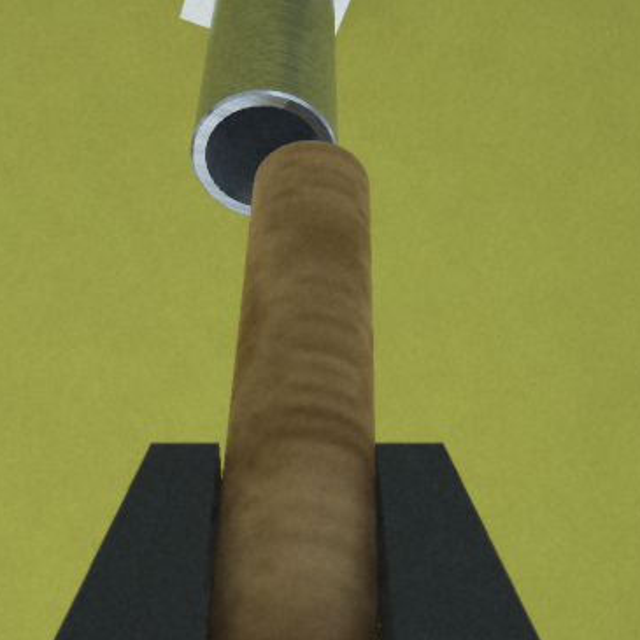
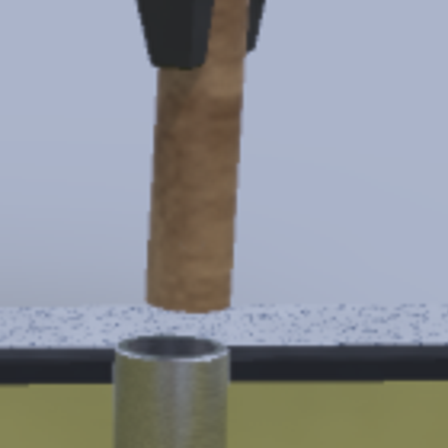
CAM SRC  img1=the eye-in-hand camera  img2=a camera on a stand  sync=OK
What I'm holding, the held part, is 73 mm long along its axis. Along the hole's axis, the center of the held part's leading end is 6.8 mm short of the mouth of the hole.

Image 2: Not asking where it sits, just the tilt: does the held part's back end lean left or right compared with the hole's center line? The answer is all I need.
right

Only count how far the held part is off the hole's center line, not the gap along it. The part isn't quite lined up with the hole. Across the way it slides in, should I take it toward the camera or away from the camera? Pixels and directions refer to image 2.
toward

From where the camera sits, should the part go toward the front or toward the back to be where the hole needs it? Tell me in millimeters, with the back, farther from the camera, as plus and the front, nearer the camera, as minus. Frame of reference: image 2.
-5.7 mm

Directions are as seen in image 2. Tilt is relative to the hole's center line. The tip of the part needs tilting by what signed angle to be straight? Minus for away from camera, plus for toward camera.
+2°

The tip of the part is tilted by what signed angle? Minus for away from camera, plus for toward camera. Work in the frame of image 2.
-2°
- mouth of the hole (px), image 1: (264, 159)
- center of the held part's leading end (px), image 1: (311, 189)
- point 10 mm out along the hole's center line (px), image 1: (261, 203)
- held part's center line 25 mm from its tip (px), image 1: (305, 328)
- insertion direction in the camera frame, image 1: [0.01, -0.72, 0.70]
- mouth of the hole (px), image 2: (171, 346)
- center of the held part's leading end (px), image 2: (187, 302)
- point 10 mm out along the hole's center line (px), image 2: (172, 290)
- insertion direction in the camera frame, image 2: [0.00, 0.99, 0.16]
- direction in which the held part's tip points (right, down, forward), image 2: [-0.03, 0.98, 0.20]
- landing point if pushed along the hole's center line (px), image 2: (186, 339)
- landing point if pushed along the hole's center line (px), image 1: (311, 160)

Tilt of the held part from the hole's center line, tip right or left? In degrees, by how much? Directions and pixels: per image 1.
1° right
